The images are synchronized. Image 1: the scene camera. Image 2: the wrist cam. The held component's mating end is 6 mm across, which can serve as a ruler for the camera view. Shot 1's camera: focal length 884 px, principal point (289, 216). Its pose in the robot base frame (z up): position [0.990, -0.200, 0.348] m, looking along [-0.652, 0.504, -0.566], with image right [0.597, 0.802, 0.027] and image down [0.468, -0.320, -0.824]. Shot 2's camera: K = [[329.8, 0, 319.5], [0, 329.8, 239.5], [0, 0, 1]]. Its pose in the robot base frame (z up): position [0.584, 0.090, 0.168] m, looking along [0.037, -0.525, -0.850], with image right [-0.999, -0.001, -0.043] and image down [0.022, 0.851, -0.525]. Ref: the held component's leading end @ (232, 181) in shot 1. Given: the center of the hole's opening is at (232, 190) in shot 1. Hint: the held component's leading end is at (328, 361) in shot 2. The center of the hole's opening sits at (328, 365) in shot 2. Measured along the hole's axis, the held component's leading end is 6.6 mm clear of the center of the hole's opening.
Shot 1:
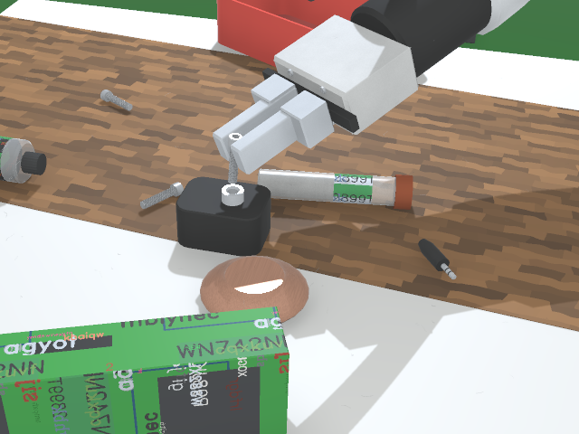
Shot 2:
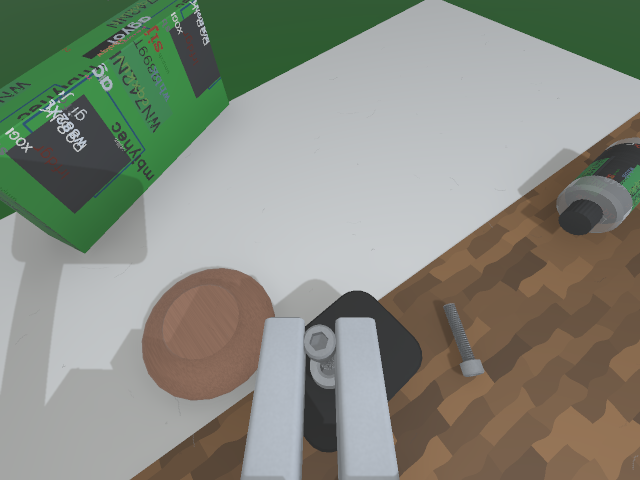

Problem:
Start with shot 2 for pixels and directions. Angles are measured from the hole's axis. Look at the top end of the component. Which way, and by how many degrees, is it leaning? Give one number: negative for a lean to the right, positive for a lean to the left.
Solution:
+3°
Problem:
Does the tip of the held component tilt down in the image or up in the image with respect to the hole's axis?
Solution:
up
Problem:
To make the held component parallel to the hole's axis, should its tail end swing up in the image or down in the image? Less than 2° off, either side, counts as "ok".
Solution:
up
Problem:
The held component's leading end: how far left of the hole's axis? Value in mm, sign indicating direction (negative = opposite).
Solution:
0.0
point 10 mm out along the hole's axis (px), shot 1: (232, 177)
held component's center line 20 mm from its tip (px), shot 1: (234, 155)
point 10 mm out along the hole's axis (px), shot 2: (328, 359)
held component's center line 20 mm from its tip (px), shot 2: (323, 350)
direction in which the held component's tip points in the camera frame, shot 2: [0.10, 0.49, 0.87]
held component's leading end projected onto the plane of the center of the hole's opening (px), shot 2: (328, 365)
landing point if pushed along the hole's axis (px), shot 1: (232, 190)
